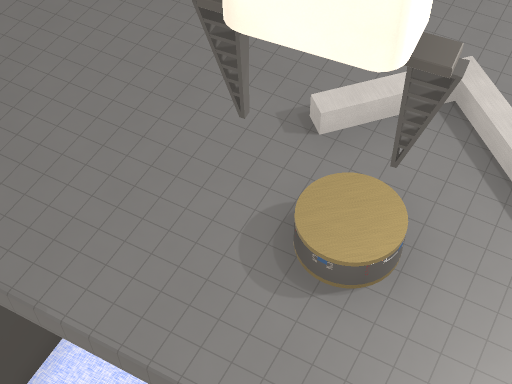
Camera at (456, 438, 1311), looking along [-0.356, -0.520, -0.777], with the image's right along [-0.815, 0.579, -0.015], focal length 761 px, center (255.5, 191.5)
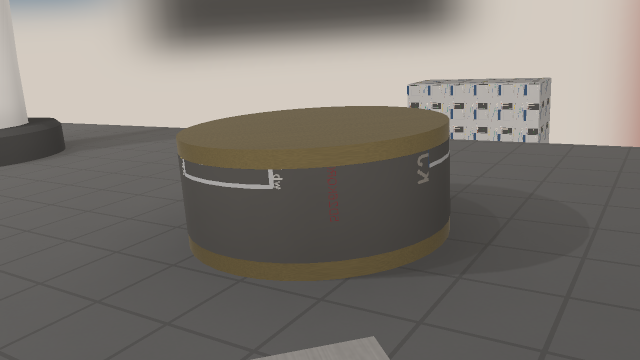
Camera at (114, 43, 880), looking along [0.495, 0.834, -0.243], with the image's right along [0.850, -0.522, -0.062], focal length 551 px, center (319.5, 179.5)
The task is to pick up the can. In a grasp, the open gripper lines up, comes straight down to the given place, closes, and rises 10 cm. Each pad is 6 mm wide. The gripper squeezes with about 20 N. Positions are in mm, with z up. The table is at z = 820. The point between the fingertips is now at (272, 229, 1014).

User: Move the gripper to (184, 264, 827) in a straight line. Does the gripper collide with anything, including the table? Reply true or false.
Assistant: true
